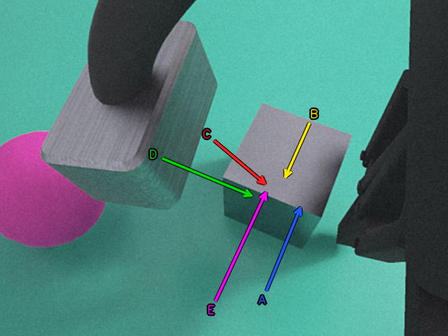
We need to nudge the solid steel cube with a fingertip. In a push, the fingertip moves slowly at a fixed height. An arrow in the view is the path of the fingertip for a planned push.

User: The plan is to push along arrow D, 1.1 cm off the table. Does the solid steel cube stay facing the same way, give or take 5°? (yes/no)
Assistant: no
